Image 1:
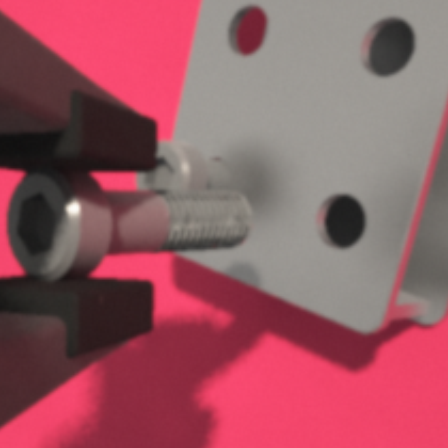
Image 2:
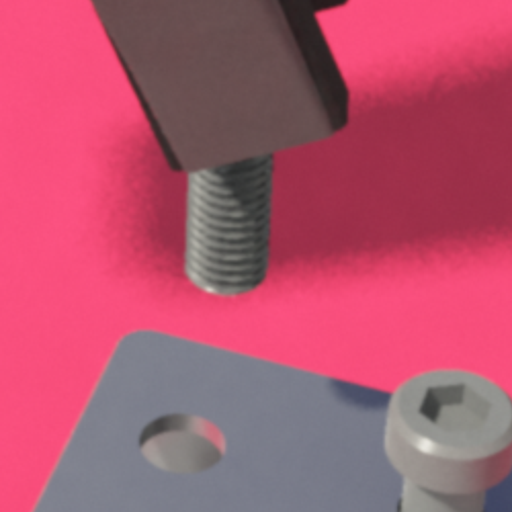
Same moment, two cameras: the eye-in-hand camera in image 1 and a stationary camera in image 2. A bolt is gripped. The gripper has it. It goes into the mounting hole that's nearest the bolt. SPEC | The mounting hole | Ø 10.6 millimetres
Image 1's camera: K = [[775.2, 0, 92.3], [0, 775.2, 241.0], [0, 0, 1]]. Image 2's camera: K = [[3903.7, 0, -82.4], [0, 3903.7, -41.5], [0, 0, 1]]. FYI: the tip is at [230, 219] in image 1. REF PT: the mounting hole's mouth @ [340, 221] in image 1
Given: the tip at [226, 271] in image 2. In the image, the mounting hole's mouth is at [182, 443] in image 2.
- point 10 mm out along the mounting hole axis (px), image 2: [187, 383]
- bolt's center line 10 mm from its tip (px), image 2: [229, 205]
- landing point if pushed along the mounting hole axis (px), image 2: [212, 445]

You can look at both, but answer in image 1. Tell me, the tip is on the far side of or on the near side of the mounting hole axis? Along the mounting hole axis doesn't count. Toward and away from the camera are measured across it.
far side
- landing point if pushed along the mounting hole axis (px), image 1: [323, 222]
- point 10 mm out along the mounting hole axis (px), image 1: [310, 220]
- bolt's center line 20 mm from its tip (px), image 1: [150, 221]

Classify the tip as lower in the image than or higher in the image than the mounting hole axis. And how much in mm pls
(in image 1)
0.2 mm lower

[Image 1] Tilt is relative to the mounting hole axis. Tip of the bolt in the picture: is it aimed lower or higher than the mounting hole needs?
higher
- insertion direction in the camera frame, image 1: [0.76, 0.00, 0.66]

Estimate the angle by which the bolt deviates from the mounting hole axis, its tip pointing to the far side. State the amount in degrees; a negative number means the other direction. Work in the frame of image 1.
2

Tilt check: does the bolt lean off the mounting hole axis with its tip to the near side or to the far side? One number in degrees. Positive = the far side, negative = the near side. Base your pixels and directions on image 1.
2
